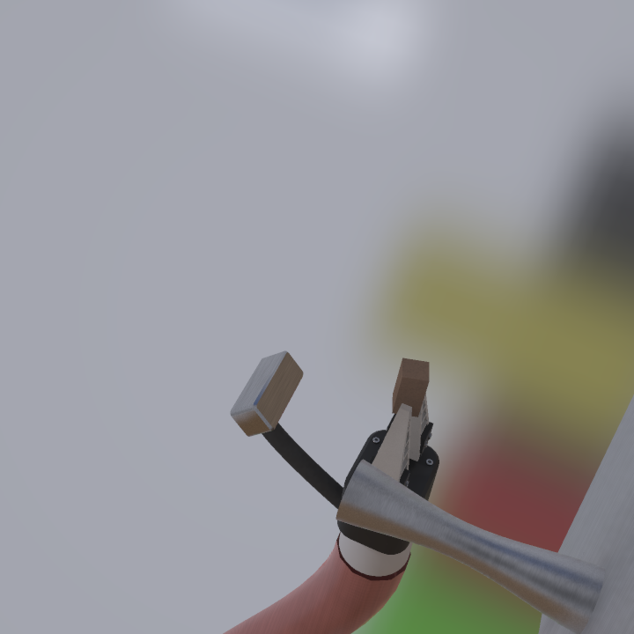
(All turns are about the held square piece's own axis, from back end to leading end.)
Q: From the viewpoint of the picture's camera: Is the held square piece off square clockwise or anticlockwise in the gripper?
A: anticlockwise
